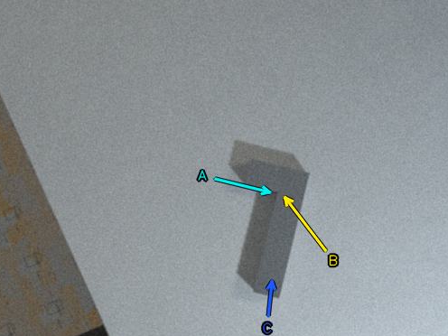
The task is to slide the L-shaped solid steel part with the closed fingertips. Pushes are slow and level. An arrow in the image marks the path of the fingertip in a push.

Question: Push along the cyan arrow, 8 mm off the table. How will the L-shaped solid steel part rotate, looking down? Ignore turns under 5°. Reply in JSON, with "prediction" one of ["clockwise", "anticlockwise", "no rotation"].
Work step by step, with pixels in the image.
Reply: The push goes from (215, 178) to (269, 192).
In the image, it goes mostly right.
The center of mass is at (278, 220).
The push's line passes above the center of mass.
Pushing right, above the center of mass, turns it clockwise.
Answer: {"prediction": "clockwise"}
